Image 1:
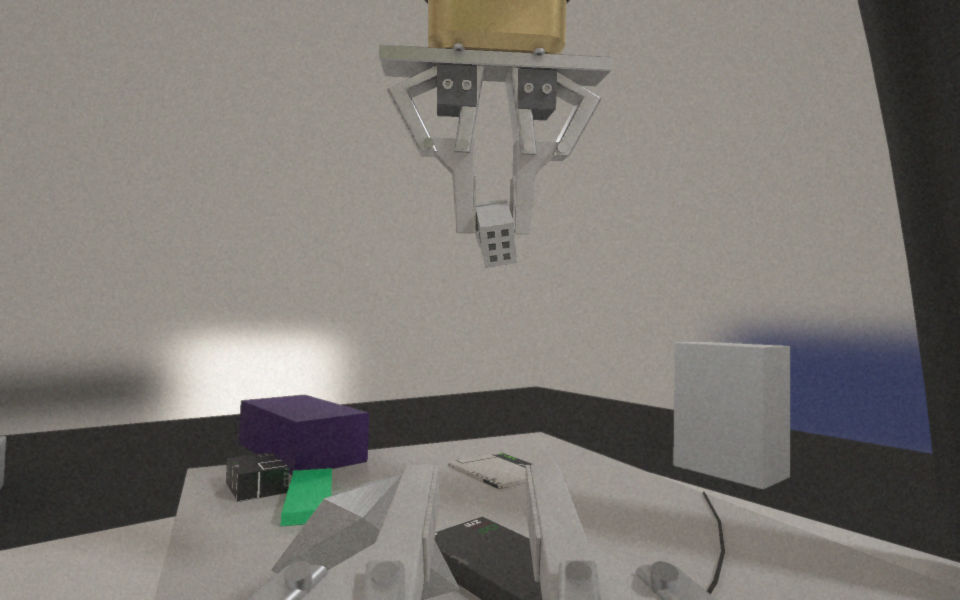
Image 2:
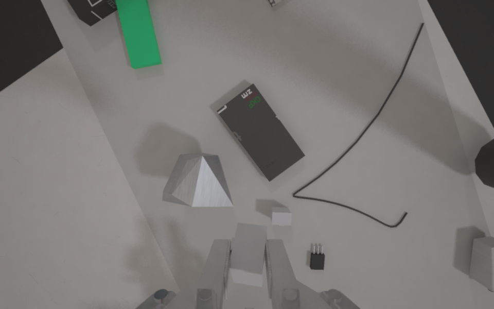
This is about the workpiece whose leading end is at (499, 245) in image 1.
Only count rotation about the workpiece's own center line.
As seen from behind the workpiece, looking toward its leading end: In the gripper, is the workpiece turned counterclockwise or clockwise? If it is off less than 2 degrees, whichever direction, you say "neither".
Clockwise
